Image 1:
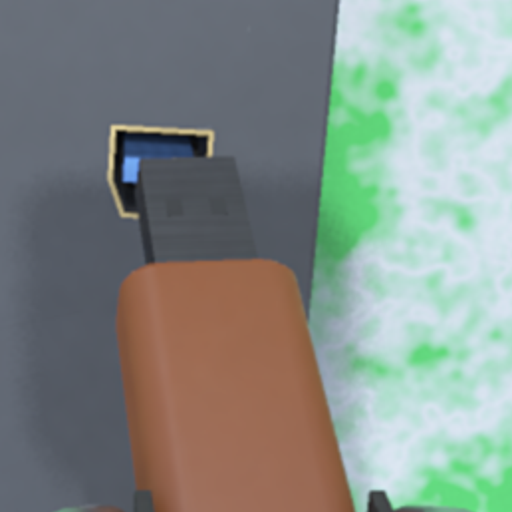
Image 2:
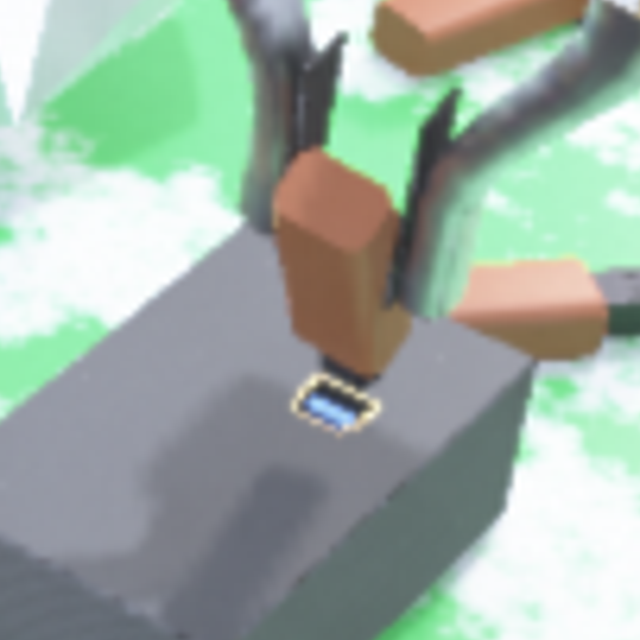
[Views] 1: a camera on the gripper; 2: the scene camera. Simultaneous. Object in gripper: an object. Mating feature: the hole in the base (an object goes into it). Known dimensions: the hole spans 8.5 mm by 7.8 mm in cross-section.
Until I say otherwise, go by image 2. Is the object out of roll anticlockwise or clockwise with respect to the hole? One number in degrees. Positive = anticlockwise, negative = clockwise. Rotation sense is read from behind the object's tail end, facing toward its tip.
2
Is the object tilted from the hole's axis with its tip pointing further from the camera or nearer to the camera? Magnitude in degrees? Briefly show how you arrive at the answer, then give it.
If it were straight, the object would be seen about 53° from end-on
It's seen about 20° from end-on
Its tail end leans 53 - 20 = 33° nearer to the camera, so its tip points further from the camera
Final answer: further, 33°
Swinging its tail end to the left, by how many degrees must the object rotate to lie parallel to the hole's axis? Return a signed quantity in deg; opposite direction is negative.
-6
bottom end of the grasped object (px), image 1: (181, 184)
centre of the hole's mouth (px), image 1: (159, 173)
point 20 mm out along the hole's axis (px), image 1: (167, 238)
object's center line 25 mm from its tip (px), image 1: (231, 446)
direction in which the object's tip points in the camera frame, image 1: [-0.05, -0.71, 0.70]
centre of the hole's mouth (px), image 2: (332, 406)
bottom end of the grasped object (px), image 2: (356, 359)
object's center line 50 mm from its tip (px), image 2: (334, 208)
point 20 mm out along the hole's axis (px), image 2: (354, 279)
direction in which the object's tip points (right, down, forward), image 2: [0.11, 0.47, 0.88]
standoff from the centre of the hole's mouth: 7.7 mm
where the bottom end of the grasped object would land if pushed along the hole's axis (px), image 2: (347, 407)
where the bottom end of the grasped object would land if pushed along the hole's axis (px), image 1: (177, 163)
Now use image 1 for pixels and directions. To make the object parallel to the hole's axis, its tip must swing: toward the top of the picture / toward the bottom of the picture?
down
